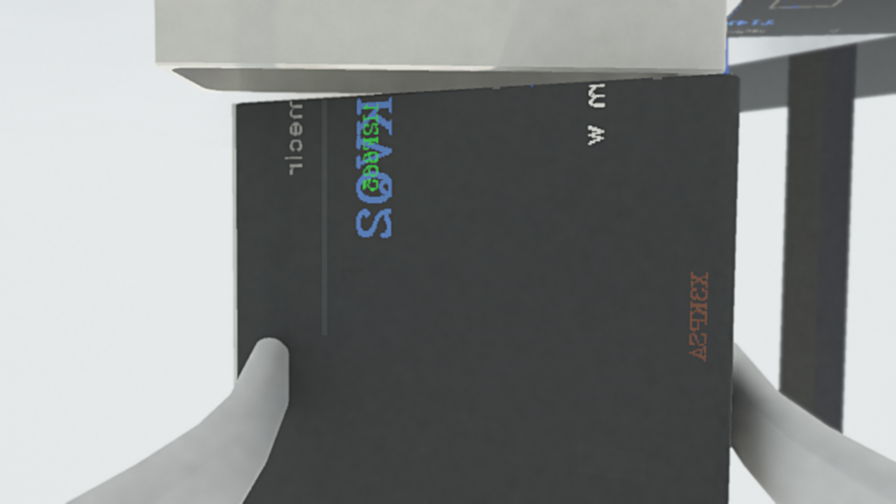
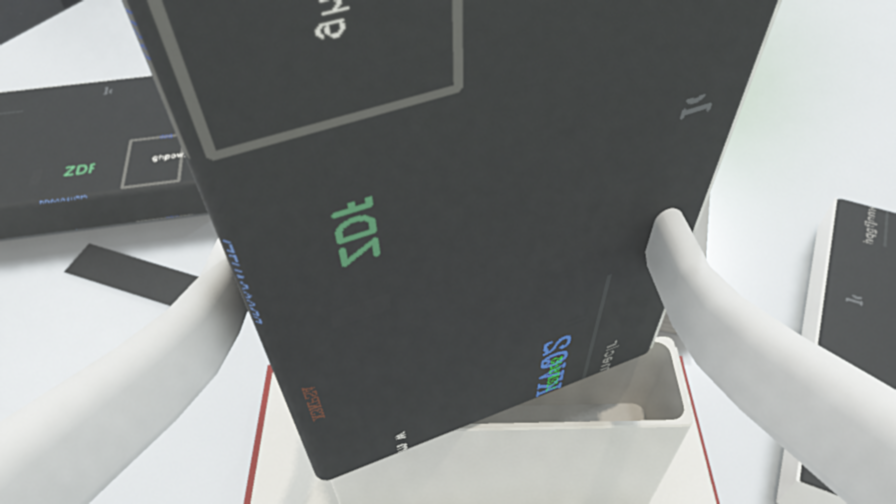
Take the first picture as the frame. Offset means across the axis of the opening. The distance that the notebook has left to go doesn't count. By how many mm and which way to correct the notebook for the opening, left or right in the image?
4.8 mm left
